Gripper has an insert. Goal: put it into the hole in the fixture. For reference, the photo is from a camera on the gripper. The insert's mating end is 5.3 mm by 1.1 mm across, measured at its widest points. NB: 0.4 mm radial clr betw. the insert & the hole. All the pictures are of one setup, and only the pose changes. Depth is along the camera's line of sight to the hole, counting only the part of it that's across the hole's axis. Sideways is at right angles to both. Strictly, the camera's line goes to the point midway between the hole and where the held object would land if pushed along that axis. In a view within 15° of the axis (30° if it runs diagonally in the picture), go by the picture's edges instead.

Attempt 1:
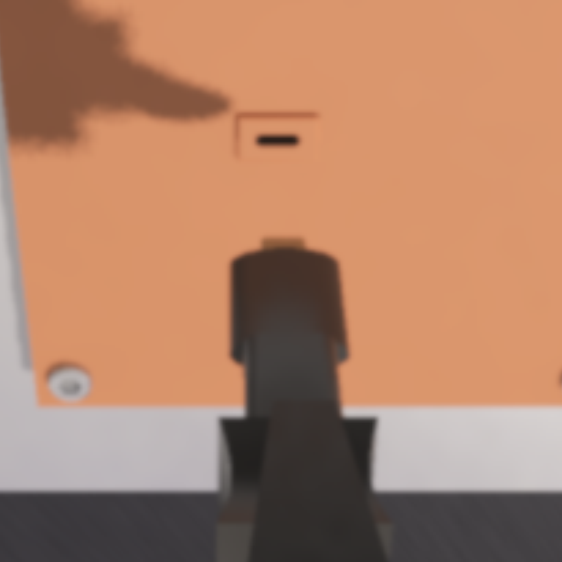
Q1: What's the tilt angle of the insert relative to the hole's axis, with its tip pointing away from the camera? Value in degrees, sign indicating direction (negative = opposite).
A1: 0
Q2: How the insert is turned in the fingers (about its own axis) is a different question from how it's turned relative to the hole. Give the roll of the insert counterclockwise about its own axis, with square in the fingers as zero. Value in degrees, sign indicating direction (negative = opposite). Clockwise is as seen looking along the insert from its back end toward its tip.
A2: 0
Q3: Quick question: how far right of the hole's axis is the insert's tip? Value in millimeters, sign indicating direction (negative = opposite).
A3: 0.0
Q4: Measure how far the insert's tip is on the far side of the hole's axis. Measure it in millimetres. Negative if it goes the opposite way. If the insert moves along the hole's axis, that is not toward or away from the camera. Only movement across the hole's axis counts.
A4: 0.0
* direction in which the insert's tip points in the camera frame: [0.00, -0.60, 0.80]
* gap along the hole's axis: 23.7 mm

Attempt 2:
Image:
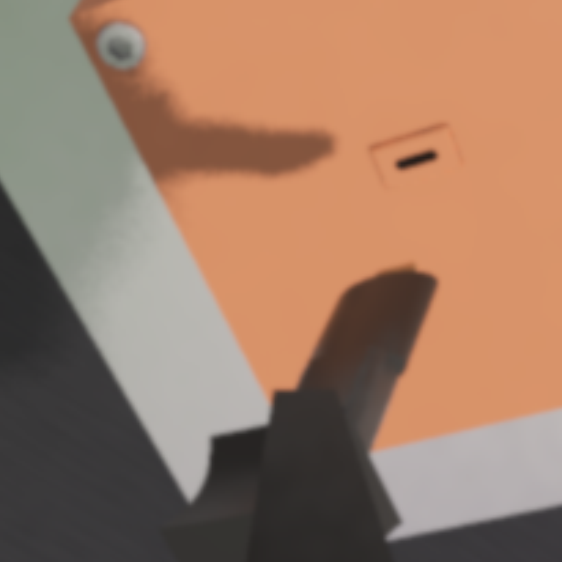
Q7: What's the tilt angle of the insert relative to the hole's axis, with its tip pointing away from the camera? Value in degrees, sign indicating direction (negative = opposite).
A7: 1
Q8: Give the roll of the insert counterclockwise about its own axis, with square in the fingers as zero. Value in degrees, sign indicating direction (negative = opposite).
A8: 28
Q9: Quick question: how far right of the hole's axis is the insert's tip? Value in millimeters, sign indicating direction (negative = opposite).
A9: -1.1
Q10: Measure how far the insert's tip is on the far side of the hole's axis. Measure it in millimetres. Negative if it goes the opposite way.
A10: 0.5
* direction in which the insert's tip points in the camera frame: [0.32, -0.53, 0.78]
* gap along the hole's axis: 26.1 mm

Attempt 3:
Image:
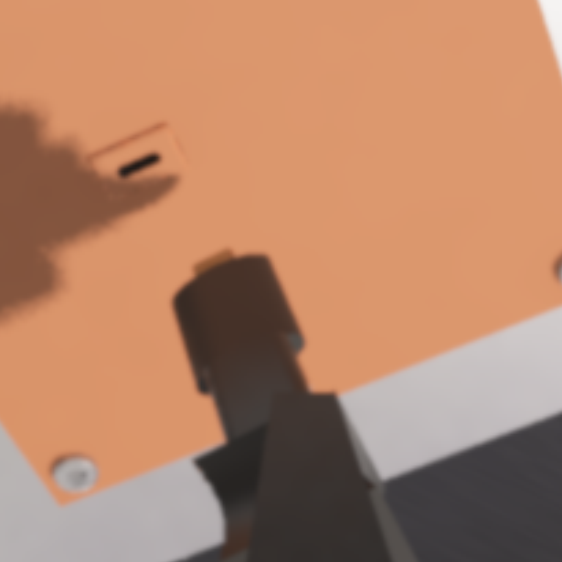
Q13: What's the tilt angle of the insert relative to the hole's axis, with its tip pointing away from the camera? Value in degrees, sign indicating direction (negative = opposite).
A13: 0
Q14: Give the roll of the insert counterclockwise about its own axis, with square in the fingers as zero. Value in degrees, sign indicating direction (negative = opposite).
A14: 24
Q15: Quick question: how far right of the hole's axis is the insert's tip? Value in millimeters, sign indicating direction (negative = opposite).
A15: 7.5
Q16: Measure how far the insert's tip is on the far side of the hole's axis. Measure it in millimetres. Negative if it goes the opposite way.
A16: 5.1
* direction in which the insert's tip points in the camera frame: [-0.20, -0.55, 0.81]
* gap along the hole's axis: 15.7 mm

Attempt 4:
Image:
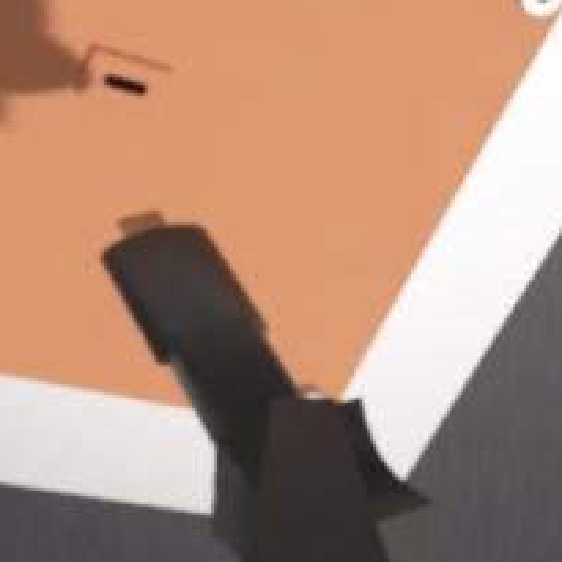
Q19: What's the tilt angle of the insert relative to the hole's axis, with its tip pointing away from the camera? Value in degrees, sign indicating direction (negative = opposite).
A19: -9
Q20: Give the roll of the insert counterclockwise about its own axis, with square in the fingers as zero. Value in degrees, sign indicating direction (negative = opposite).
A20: 0
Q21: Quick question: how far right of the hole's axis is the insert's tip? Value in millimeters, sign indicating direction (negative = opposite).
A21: -4.6
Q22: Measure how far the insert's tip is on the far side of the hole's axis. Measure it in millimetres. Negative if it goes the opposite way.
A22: 4.5
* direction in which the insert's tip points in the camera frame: [-0.40, -0.64, 0.66]
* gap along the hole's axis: 21.1 mm

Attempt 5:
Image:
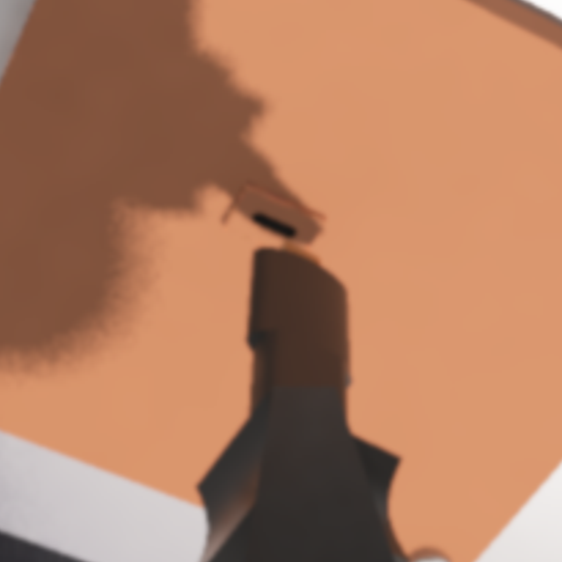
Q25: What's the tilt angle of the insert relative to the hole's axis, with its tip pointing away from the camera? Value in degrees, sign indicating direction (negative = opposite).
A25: 1
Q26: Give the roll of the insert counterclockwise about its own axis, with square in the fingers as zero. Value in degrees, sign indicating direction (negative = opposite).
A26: -30
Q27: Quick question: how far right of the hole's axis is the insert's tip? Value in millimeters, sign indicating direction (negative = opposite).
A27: 3.2
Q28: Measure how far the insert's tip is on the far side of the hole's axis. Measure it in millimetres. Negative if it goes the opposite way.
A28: 1.8
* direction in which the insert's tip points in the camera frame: [0.05, -0.57, 0.82]
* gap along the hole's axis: 3.0 mm

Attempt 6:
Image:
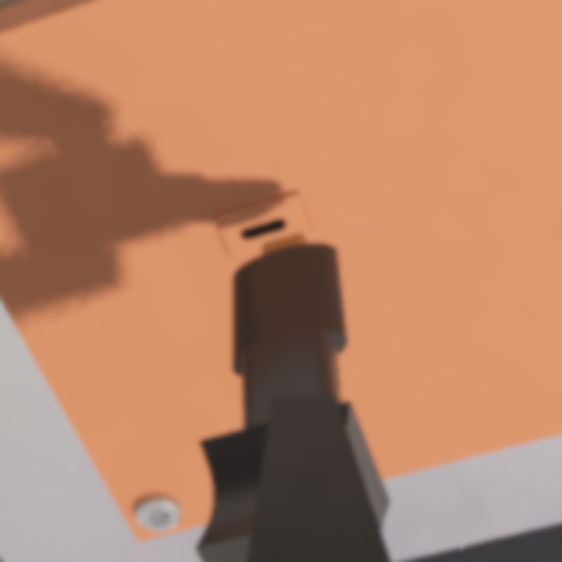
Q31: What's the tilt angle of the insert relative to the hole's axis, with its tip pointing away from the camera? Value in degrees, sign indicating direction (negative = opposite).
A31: 0
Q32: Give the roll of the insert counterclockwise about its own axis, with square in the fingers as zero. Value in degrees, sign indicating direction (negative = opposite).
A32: 20
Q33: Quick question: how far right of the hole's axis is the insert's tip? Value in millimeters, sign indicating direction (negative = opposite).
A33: 2.3
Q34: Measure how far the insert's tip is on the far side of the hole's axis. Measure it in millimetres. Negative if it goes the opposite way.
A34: -3.0
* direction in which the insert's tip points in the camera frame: [0.00, -0.60, 0.80]
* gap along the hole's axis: 7.3 mm

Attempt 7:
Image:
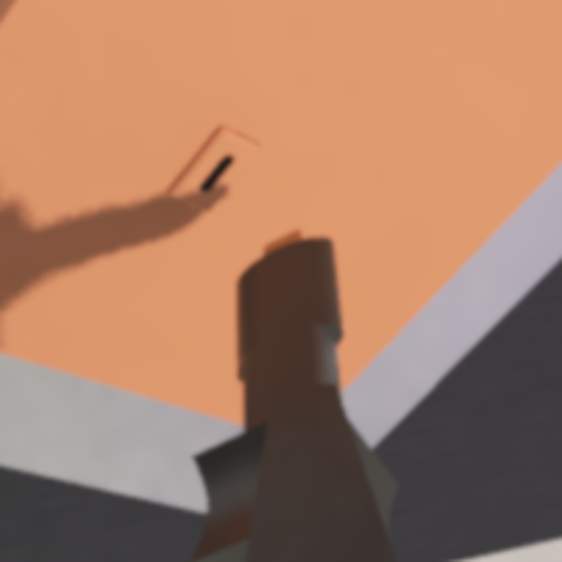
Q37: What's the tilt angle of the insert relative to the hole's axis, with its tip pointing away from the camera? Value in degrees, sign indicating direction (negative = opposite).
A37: 16
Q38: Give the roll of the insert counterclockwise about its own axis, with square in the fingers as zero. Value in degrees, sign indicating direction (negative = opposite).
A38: 32
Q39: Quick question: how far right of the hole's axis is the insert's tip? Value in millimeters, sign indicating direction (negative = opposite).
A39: 3.0
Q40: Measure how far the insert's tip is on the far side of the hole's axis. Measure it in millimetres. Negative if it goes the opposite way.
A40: 4.5
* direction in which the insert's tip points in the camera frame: [0.00, -0.60, 0.80]
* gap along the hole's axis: 10.7 mm

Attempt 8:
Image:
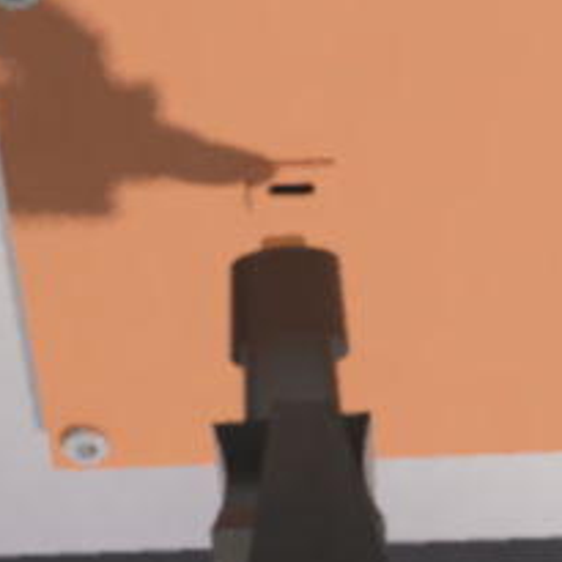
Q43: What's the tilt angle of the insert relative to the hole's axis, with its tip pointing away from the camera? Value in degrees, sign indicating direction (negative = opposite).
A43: 0
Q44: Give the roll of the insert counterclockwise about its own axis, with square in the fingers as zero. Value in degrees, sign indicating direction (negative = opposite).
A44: 5
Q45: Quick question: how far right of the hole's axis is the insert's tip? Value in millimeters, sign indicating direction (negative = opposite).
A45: -1.4
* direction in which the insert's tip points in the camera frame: [0.00, -0.61, 0.80]
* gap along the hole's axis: 11.0 mm
